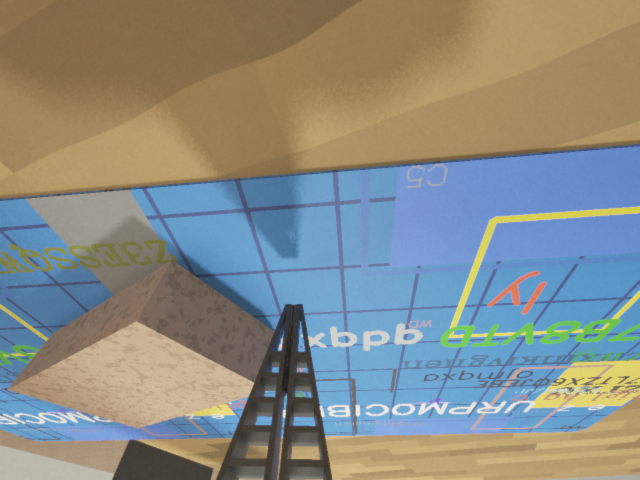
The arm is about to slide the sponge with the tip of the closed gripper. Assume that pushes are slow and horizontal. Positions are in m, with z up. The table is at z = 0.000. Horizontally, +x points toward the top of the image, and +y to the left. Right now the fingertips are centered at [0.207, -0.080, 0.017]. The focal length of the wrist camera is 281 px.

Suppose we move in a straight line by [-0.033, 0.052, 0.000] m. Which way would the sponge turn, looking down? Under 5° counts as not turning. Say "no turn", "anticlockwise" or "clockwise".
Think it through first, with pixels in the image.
The push goes from [294, 307] to [190, 347].
In the image, it goes mostly left.
The center of mass is at [151, 359]. Projected to the push's height, it's at [149, 363].
The push's line passes through the center of mass.
Pushing left, through the center of mass, slides it with almost no turn.
Answer: no turn

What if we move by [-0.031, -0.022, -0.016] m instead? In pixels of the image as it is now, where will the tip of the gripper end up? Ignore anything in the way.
[342, 317]

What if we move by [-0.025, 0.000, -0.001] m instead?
[297, 338]
